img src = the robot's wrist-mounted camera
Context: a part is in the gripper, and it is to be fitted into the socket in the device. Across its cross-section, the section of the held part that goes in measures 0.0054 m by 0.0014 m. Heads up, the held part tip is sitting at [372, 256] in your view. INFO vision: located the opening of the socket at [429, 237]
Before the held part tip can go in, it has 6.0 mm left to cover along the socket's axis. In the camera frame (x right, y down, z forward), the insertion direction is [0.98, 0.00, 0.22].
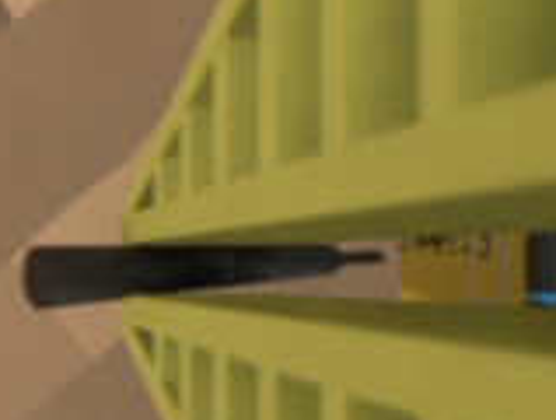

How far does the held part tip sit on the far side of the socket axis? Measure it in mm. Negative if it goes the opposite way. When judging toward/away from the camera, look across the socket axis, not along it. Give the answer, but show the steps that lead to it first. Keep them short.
Tip at [372, 256], socket at [429, 237]
Gap along the axis ≈ 6.0 mm
Pushed straight in, it lands at [417, 256]
Its miss has a component of 11.7 px farther from the camera
Scale that way ≈ 4.52 px/mm
Offset = 11.7 / 4.52 = 2.6 mm
So: 2.6
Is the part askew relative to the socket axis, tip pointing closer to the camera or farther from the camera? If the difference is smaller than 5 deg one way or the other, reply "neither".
farther
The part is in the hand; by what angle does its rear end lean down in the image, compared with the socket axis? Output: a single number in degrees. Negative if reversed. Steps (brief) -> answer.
Tip at [372, 256]
30 mm back along its center line: [151, 270]
If it were straight, that would be at [132, 256]
The difference has a component of 13.2 px down in the image
At about 8.91 px/mm, that's 13.2 / 8.91 = 1.5 mm
Its rear end leans asin(1.5 / 30) = 3° that way, so its tip points up in the image
So: 3
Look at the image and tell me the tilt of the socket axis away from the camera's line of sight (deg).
59 deg
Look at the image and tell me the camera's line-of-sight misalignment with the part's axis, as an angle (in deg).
51 deg
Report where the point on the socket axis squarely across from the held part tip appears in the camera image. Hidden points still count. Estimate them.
[383, 236]
